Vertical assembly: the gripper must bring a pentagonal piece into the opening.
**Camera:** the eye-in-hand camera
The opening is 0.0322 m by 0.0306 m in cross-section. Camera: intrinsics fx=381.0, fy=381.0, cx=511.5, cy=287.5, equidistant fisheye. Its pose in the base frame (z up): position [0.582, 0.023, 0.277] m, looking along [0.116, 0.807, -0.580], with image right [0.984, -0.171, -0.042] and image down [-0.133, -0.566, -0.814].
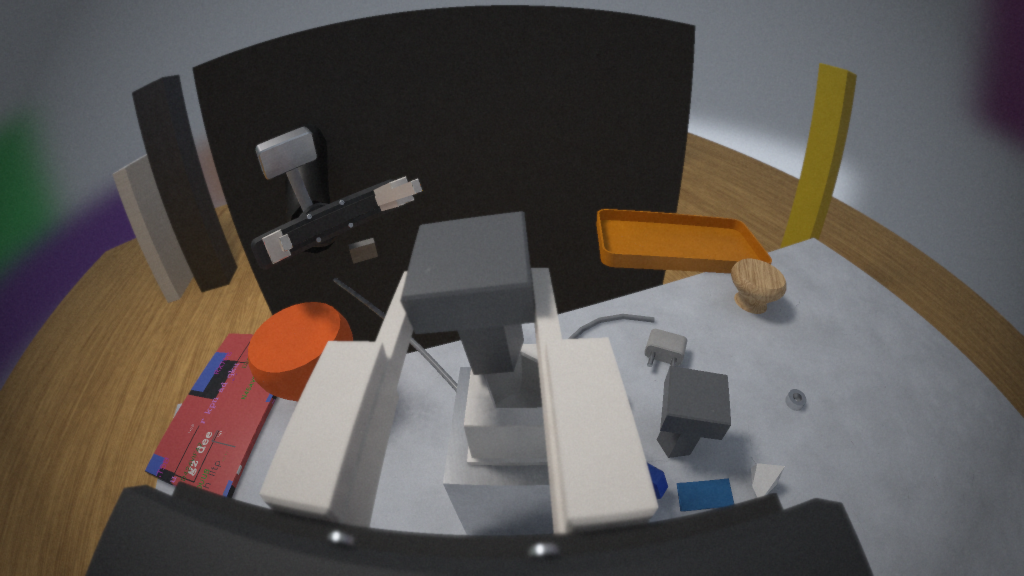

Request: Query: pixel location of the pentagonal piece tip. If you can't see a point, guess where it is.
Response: [493, 352]
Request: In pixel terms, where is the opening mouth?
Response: [521, 381]
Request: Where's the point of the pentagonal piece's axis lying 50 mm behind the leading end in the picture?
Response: [471, 267]
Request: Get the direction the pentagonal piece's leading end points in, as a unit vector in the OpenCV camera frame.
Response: [0.12, 0.71, 0.69]
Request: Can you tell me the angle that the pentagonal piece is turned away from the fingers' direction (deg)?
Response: 79°
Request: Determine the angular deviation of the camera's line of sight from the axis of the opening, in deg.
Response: 41°
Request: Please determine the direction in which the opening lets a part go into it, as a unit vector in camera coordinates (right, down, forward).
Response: [0.04, 0.81, 0.58]
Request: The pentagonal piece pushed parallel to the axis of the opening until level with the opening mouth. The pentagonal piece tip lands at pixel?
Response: [494, 362]
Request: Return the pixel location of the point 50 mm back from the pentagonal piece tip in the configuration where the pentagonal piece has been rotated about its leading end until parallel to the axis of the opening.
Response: [484, 254]
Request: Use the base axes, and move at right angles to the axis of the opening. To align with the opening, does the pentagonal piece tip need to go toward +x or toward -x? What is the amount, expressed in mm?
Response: +x, 9.5 mm
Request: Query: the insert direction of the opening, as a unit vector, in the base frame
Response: [0.00, 0.00, -1.00]
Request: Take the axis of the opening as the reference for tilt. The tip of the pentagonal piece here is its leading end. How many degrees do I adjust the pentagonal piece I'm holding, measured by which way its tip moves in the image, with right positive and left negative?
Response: -5°
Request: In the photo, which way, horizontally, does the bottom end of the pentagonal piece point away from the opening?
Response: Right
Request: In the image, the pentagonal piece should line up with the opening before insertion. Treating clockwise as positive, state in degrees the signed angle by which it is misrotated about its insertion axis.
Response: -2°
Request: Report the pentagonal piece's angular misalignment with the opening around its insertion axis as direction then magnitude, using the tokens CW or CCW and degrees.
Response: CCW 2
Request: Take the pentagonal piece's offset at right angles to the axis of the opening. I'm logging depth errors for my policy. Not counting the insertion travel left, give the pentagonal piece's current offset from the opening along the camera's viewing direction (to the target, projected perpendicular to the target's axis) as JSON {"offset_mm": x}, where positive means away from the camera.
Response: {"offset_mm": 12.2}
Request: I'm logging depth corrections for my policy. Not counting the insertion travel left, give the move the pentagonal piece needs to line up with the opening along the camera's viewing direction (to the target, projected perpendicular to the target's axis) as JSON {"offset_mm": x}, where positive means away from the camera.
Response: {"offset_mm": -12.2}
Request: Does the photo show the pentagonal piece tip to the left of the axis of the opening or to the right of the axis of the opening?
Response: Left
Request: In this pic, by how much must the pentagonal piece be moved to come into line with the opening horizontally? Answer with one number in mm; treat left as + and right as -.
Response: -10.9 mm
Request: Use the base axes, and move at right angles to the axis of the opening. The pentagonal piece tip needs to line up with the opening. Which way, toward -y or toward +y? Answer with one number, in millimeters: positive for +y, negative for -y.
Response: -13.3
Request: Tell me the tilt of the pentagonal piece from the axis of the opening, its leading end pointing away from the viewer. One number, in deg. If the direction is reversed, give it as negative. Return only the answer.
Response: 8
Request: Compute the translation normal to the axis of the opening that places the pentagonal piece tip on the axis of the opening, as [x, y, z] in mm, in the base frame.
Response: [9.5, -13.3, 0.0]
